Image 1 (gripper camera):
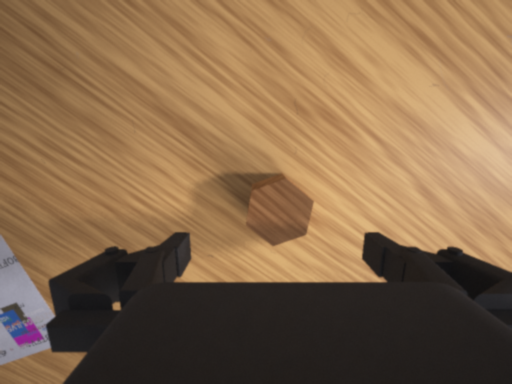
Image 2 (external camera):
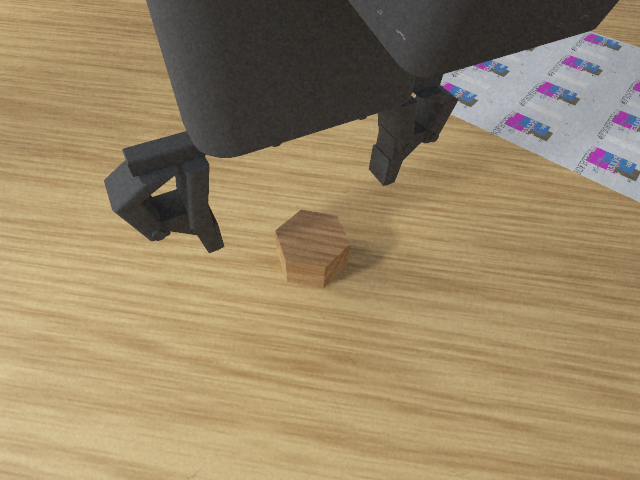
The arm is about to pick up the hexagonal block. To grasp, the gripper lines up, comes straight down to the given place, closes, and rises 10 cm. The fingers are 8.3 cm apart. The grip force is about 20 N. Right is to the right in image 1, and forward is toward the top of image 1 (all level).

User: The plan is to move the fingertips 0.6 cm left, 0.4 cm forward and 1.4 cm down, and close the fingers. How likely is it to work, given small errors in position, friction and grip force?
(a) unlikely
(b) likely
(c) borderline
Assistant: c

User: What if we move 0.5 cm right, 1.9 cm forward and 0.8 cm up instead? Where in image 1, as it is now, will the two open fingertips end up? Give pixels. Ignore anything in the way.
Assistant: [194, 212] and [386, 212]
